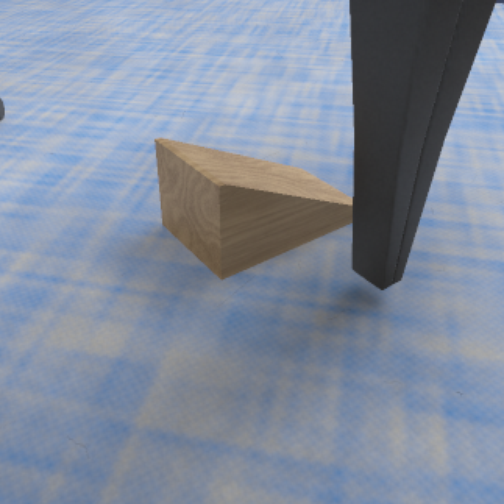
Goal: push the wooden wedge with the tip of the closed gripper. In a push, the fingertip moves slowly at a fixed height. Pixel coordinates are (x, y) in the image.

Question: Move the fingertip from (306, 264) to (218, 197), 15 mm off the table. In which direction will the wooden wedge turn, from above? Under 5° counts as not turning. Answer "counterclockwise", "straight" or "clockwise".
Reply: clockwise

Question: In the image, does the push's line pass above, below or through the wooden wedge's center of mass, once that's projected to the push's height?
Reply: Below it
